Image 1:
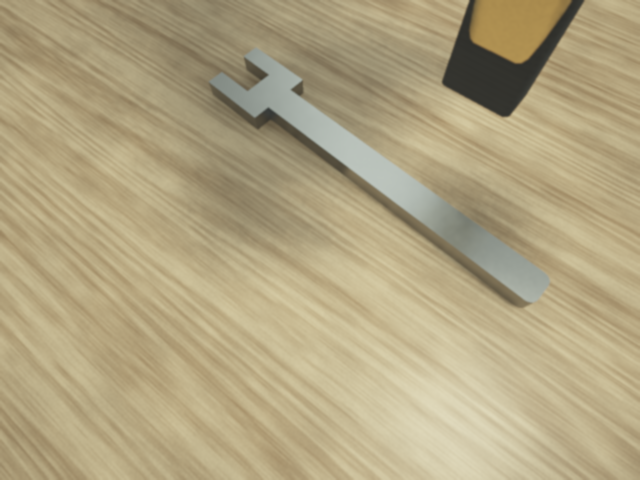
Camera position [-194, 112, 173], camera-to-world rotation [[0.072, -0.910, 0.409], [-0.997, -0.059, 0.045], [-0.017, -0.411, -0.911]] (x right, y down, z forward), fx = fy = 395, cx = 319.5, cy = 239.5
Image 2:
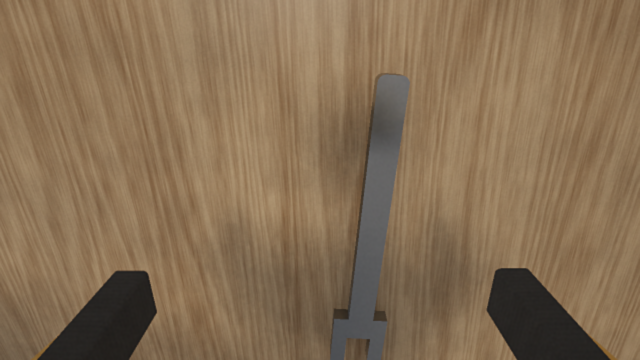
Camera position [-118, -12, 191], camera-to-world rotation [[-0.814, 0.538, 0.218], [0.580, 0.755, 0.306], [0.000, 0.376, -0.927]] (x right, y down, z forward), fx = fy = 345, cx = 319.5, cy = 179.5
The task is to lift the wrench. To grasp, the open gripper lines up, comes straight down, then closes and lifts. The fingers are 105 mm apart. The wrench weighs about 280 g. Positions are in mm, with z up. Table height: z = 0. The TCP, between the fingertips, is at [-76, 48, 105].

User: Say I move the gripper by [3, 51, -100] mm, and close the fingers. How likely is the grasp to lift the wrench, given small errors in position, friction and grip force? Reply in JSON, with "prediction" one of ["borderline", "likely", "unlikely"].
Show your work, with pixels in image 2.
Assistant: Open fingertips: [280, 239] and [448, 238]
Their height above the table: 5 mm
Way in: clear.
The fingers overlap it by 5 mm from their tips.
Width at the pads: 17 mm
Once gripped, the pads press on it head-on.
Weight: about 280 g
Center of mass: [368, 251], 9 mm horizontally from the middle of where it's gripped
The pads can hold that.
Answer: {"prediction": "likely"}

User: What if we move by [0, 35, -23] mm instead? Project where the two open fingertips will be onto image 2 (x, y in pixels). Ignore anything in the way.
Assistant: [241, 310] and [500, 308]

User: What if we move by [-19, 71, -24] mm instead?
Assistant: [330, 342] and [575, 340]

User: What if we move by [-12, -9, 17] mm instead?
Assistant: [132, 293] and [549, 291]

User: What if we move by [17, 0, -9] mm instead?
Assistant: [131, 296] and [433, 294]

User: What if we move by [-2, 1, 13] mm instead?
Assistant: [140, 323] and [519, 320]

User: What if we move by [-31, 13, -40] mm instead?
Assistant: [274, 212] and [529, 211]
